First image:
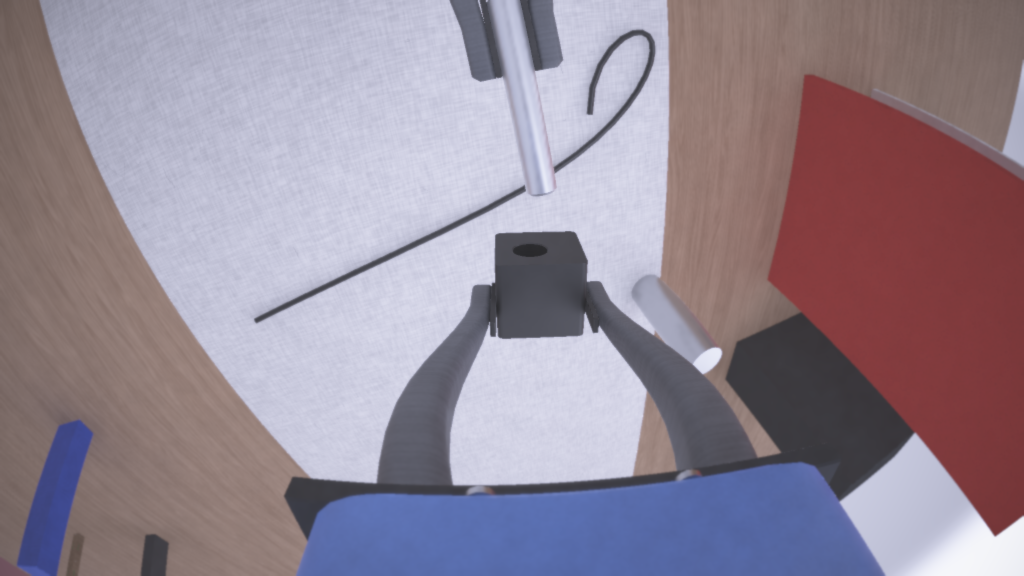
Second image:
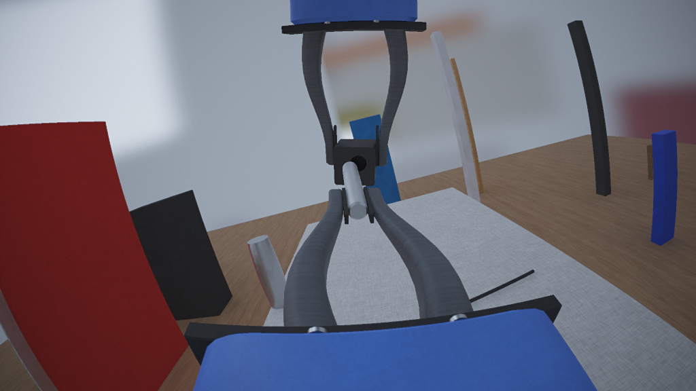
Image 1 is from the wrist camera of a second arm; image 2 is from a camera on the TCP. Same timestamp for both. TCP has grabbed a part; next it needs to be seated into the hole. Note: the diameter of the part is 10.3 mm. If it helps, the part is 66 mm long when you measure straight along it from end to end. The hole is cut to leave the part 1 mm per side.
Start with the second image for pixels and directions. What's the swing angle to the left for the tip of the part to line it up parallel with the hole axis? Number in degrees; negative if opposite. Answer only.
-10

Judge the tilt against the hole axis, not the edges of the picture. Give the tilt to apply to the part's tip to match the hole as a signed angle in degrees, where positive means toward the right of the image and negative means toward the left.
+10°

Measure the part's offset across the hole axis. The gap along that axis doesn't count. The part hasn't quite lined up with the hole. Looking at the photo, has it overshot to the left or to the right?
It has overshot to the left.

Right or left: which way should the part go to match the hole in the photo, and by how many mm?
Right, 4.8 mm

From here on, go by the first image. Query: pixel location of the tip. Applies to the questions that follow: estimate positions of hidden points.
(542, 192)

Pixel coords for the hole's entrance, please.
(530, 249)

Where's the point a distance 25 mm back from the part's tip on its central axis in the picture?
(528, 119)

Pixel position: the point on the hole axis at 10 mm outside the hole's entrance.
(529, 223)

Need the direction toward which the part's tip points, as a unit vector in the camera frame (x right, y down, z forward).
[0.20, 0.88, 0.44]

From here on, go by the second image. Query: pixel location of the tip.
(349, 168)

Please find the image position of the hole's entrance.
(358, 163)

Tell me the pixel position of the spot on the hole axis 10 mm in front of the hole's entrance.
(357, 167)

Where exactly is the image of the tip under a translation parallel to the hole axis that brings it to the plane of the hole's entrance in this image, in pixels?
(353, 159)

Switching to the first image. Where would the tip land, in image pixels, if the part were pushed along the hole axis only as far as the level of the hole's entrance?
(542, 252)

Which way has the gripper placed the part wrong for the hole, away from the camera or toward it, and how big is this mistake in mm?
Toward the camera, 3.0 mm.

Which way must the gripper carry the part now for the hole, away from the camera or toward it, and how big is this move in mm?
Away from the camera, 3.0 mm.

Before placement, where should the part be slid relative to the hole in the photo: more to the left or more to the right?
It should be slid more to the left.

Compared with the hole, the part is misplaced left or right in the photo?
Right
